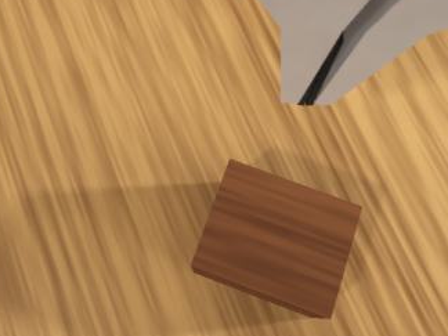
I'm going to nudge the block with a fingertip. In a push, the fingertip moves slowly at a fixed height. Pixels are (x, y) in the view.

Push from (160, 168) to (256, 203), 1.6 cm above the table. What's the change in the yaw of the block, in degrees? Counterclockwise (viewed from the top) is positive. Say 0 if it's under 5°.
-21
